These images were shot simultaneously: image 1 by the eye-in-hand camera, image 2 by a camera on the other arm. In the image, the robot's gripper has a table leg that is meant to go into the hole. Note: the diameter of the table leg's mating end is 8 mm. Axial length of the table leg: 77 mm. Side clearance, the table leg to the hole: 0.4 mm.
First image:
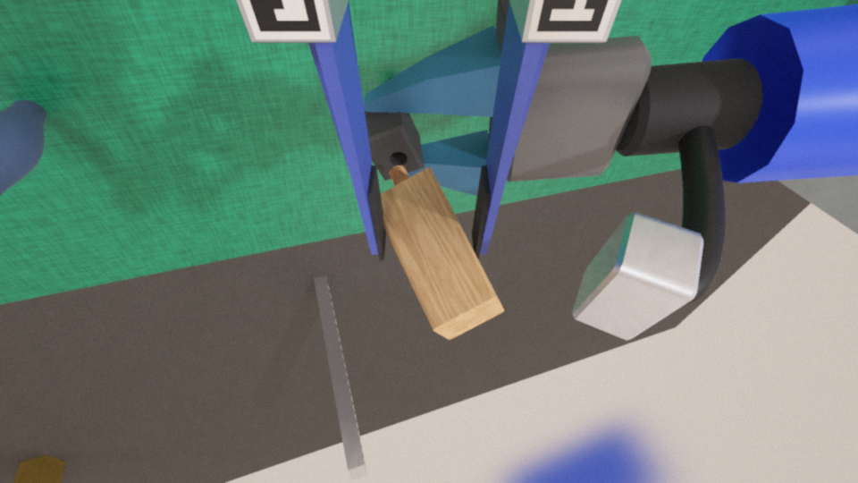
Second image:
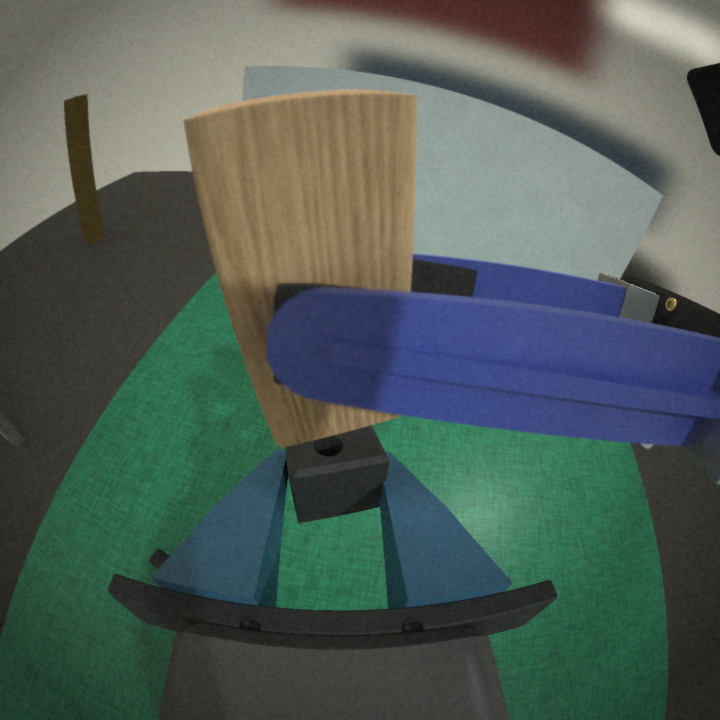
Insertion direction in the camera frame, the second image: [-0.08, 0.85, 0.52]
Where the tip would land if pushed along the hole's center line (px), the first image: (395, 158)
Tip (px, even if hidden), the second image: (331, 421)
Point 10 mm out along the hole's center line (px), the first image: (399, 173)
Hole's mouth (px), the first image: (398, 158)
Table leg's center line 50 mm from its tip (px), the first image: (440, 259)
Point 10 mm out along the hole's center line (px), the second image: (329, 420)
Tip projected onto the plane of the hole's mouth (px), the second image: (330, 442)
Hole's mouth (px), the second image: (328, 445)
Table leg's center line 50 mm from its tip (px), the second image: (309, 263)
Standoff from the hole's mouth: 8.8 mm
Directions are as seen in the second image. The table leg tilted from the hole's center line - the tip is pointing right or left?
Right
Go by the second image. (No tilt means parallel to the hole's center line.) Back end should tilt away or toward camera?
away
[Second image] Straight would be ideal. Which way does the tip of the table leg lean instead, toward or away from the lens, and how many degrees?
Away from the lens, 16.7°
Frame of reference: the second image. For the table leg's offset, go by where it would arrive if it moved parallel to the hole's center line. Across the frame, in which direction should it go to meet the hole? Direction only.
left
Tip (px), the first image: (397, 171)
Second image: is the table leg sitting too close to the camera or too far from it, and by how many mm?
too far from the camera, 1.1 mm
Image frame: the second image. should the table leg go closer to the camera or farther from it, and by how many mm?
closer to the camera, 1.1 mm
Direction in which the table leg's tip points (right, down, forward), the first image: [-0.39, -0.79, 0.46]
